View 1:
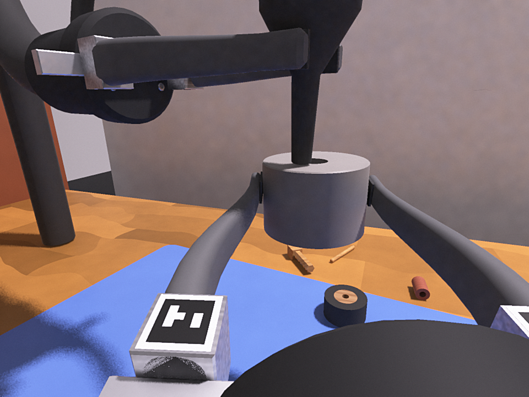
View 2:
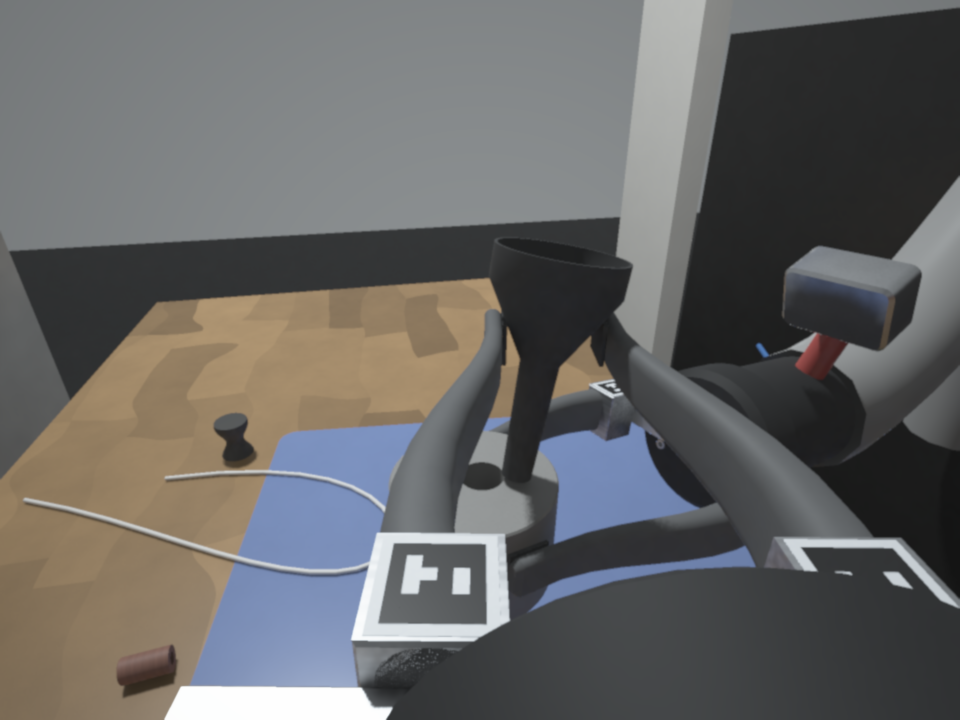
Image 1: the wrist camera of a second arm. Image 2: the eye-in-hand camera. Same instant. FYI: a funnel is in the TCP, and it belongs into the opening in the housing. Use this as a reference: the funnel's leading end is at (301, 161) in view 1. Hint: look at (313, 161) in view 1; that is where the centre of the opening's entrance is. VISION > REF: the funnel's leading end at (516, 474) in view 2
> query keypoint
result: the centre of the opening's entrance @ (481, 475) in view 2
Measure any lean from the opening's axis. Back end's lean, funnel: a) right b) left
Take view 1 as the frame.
a
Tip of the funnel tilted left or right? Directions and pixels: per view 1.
Left
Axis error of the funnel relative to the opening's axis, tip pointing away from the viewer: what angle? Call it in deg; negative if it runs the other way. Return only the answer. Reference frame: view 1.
11
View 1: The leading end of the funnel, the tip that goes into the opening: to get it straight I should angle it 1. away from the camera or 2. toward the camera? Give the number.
2
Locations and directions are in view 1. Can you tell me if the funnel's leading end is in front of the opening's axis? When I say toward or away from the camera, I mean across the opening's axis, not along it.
Yes
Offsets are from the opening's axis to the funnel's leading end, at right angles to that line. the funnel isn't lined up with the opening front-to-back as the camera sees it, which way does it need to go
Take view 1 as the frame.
back, away from the camera
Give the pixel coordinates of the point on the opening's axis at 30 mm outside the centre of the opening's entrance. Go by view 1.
(315, 100)
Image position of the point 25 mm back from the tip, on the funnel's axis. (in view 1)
(303, 109)
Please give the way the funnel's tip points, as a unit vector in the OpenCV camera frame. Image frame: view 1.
[0.01, 0.87, 0.49]
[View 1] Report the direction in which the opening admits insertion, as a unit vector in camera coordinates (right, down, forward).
[0.02, 0.95, 0.31]
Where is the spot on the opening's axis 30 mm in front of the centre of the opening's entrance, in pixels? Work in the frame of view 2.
(482, 397)
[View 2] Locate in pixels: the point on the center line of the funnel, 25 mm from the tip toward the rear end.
(530, 405)
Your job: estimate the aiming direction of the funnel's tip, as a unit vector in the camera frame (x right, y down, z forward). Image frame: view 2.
[-0.16, 0.93, 0.34]
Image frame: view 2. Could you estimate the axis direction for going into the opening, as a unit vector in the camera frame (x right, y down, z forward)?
[-0.01, 0.89, 0.45]
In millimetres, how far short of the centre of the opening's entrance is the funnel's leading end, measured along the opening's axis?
1.9 mm
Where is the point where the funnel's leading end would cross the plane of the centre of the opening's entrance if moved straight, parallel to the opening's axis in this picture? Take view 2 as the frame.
(516, 478)
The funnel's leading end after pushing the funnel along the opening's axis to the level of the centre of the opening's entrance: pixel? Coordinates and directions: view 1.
(301, 164)
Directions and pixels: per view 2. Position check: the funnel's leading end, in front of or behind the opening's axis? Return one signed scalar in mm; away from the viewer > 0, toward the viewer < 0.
-0.9
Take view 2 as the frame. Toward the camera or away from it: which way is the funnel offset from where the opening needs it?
Toward
